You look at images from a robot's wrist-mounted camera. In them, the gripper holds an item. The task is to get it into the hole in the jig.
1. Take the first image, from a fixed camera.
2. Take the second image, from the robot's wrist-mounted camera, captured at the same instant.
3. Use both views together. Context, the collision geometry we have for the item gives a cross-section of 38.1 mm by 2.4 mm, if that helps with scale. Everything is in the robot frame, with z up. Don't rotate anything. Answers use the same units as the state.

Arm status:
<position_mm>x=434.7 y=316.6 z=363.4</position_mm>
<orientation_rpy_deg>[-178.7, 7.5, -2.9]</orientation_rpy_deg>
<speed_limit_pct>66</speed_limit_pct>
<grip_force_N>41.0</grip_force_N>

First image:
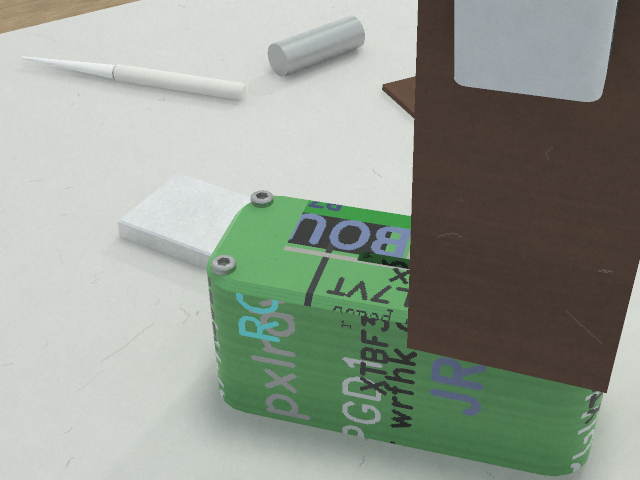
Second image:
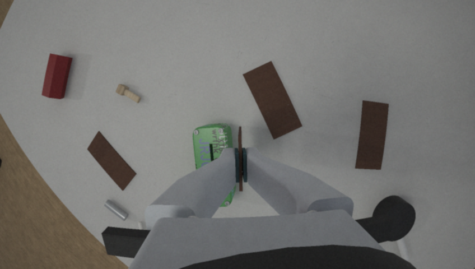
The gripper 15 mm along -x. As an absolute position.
x=419.7 y=316.6 z=363.4
